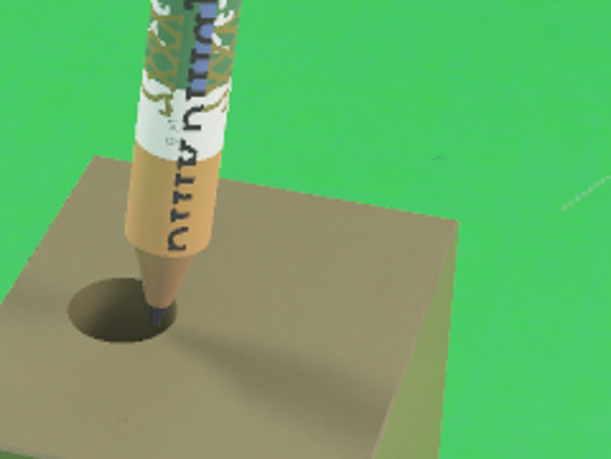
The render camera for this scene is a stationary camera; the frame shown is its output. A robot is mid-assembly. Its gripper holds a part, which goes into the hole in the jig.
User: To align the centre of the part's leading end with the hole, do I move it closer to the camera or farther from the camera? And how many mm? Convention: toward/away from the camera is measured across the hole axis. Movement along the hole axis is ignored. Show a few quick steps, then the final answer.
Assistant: Bottom at (156, 322), hole at (122, 309)
Gap along the axis ≈ 0.4 mm
Pushed straight in, it lands at (156, 326)
Its miss has a component of 15.9 px closer to the camera
Scale that way ≈ 6.02 px/mm
Offset = 15.9 / 6.02 = 2.6 mm
Answer: 2.6 mm farther
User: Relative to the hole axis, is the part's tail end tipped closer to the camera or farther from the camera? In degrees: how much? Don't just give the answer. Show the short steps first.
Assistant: If it were straight, the part would be seen about 54° from end-on
It's seen about 56° from end-on
Its tail end leans 56 - 54 = 2° farther from the camera, so its bottom points closer to the camera
Answer: 2° farther
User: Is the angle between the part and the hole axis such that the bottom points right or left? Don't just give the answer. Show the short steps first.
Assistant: Bottom at (156, 322)
30 mm back along its center line: (189, 57)
If it were straight, that would be at (162, 60)
The difference has a component of 27.3 px right
At about 10.64 px/mm, that's 27.3 / 10.64 = 2.6 mm
Its tail end leans asin(2.6 / 30) = 5° that way, so its bottom points left
Answer: Left
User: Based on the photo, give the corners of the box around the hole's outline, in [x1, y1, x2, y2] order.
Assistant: [67, 277, 177, 343]
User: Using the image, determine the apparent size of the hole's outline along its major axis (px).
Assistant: 109
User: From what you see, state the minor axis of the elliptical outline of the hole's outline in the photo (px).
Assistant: 65
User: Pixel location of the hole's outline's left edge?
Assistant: (67, 309)
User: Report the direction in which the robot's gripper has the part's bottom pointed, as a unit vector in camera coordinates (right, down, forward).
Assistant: [-0.13, 0.91, 0.40]
